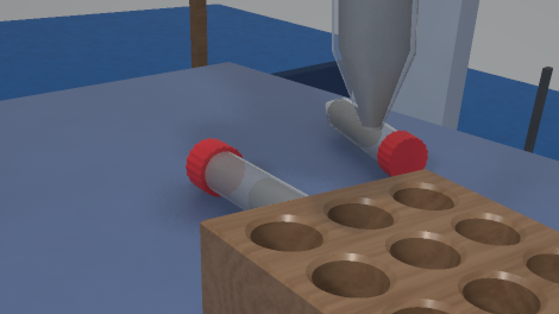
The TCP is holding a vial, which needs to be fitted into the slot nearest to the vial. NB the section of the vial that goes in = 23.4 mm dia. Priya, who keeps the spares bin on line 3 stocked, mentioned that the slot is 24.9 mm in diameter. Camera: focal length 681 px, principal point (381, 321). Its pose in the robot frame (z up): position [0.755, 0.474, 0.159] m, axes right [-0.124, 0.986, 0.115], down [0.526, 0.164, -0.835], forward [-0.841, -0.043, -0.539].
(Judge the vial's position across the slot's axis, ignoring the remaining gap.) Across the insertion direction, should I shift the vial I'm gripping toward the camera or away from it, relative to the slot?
I should shift it toward the camera.
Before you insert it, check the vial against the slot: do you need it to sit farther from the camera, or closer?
Closer
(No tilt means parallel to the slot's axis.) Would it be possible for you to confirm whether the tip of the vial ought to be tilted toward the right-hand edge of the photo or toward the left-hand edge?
It ought to be tilted toward the left-hand edge.
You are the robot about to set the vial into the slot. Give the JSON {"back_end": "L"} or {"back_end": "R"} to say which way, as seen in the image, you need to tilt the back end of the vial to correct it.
{"back_end": "R"}
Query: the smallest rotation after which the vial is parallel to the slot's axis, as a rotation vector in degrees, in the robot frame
[-5, 2, 0]
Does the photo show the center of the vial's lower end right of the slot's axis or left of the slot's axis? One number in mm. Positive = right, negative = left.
1.5
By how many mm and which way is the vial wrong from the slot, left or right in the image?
1.5 mm right
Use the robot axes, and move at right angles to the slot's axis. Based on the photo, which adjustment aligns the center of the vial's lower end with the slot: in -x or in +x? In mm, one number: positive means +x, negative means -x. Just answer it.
11.2
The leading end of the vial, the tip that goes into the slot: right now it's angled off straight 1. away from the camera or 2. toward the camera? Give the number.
2
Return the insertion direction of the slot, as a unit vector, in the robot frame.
[0.00, 0.00, -1.00]
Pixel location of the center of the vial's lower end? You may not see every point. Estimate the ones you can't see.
(372, 128)
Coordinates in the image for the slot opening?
(351, 274)
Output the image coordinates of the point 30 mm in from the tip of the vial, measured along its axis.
(375, 16)
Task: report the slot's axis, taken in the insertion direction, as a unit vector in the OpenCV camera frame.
[-0.11, 0.83, 0.54]
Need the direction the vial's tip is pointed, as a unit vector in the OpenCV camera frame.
[-0.03, 0.87, 0.50]
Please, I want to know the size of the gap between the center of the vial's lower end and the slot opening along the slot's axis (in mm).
43.1 mm
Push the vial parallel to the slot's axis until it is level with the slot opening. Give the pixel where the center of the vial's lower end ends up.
(358, 258)
